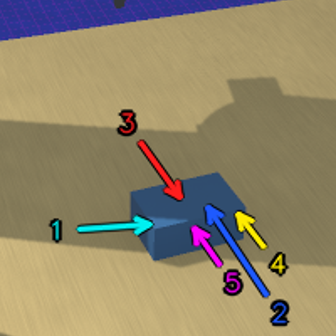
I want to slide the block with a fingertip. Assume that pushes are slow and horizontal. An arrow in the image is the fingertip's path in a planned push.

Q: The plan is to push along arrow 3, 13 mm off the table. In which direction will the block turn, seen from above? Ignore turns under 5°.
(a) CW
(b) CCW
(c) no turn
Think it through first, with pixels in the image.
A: The push goes from (141, 142) to (179, 197).
In the image, it goes mostly down.
The center of mass is at (186, 215). Projected to the push's height, it's at (187, 207).
The push's line passes through the center of mass.
Pushing down, through the center of mass, slides it with almost no turn.
Answer: c
